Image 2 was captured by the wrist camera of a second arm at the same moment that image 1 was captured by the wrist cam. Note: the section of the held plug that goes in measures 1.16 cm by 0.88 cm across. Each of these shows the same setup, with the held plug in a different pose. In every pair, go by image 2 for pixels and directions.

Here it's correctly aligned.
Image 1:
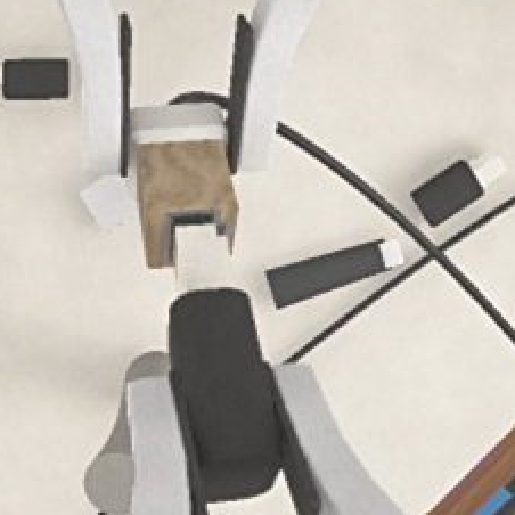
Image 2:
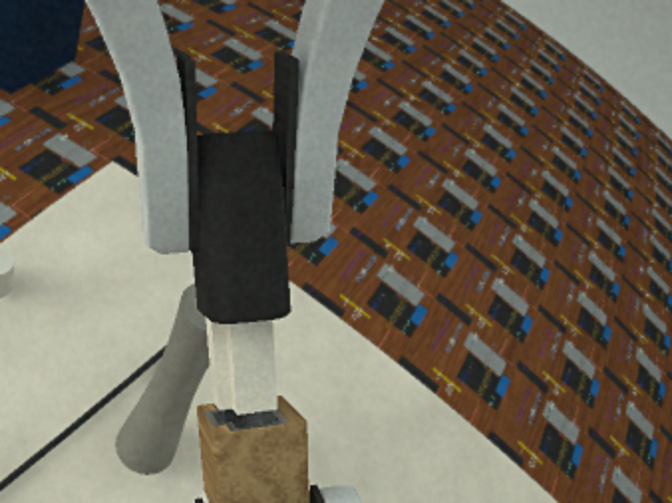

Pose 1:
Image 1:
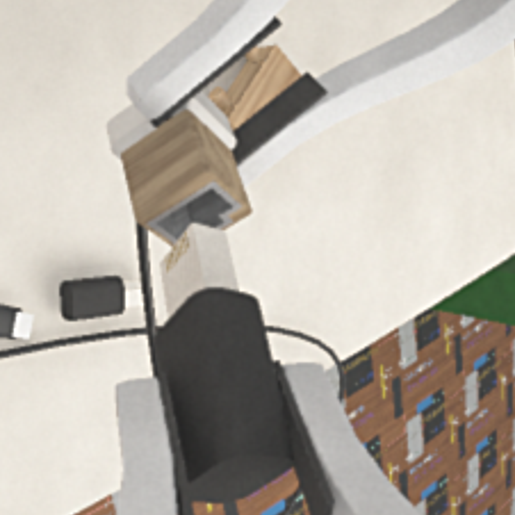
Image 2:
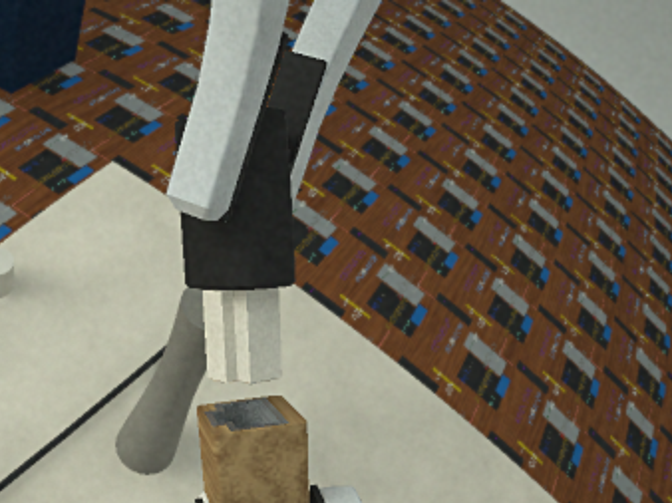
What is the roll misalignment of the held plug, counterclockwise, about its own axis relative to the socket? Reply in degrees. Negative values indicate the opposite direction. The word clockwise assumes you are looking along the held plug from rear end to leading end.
+25
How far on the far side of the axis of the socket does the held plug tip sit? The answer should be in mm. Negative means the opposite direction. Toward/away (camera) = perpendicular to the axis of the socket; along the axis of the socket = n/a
+2
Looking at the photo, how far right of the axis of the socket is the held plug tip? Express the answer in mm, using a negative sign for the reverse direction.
0
